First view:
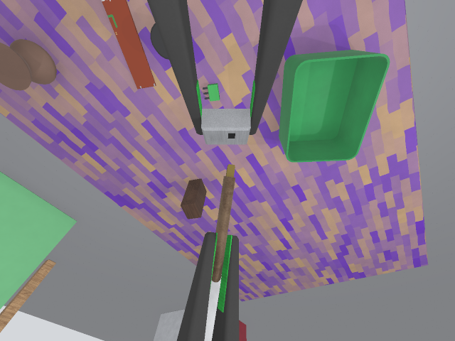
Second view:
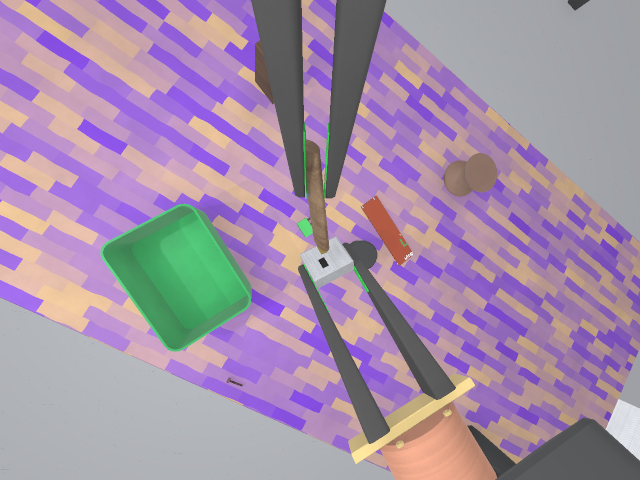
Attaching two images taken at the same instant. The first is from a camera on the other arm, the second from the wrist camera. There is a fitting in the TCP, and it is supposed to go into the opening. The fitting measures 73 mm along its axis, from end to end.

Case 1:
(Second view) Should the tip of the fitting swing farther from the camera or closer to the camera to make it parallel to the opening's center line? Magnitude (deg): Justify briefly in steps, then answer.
If it were straight, the fitting would be seen about 31° from end-on
It's seen about 47° from end-on
Its tail end leans 47 - 31 = 16° farther from the camera, so its tip points closer to the camera
Final answer: Farther, 16 degrees
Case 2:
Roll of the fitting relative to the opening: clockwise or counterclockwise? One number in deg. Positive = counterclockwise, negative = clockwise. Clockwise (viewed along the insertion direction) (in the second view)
-4
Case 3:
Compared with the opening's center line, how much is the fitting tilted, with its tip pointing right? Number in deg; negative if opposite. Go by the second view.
-4
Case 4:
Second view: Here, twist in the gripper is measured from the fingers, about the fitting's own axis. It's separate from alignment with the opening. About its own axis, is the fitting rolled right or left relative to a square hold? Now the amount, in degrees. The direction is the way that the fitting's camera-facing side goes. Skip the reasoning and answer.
Right, 22 degrees
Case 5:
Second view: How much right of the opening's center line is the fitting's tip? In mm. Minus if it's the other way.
1.2
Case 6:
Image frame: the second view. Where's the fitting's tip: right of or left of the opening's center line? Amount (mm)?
Right, 1.2 mm
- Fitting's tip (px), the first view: x=231, y=164
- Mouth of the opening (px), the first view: x=231, y=136
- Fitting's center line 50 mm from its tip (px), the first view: x=220, y=239
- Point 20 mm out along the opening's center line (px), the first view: x=231, y=162
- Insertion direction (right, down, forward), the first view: [0.00, -0.96, 0.27]
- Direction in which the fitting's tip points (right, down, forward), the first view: [0.14, -0.99, 0.03]
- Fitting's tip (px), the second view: x=322, y=250
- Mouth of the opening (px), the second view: x=323, y=262
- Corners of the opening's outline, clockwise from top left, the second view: x=317, y=260, x=323, y=257, x=329, y=265, x=323, y=268
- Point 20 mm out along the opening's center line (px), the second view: x=320, y=249
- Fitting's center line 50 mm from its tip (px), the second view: x=314, y=185
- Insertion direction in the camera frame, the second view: [0.12, 0.54, 0.84]
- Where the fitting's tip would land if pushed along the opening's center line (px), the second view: x=325, y=265
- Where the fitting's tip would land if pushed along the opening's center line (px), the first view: x=231, y=134
